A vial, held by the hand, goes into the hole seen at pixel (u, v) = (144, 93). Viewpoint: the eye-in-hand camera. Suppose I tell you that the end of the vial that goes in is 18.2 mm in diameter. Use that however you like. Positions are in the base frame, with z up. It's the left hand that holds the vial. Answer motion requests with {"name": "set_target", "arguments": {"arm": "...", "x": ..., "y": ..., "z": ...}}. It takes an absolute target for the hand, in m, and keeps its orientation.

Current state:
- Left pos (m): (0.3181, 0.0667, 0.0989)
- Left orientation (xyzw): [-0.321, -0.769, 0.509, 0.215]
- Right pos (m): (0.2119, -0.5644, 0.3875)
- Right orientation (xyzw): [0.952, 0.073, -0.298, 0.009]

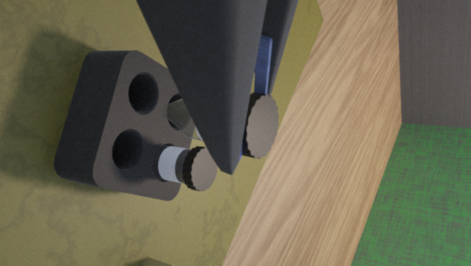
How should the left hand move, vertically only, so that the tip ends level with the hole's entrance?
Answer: {"name": "set_target", "arguments": {"arm": "left", "x": 0.3181, "y": 0.0667, "z": 0.0653}}

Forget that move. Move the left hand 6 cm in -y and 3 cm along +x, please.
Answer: {"name": "set_target", "arguments": {"arm": "left", "x": 0.3481, "y": 0.0067, "z": 0.0989}}
